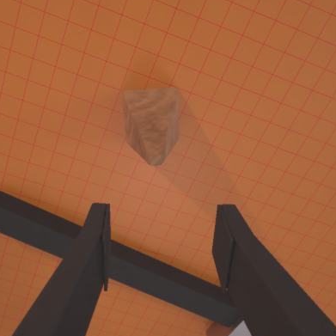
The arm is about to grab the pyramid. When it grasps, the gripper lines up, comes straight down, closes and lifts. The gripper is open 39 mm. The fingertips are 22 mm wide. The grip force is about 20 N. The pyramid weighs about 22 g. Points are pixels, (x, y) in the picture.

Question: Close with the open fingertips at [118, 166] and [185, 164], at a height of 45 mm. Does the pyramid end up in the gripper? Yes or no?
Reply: Yes
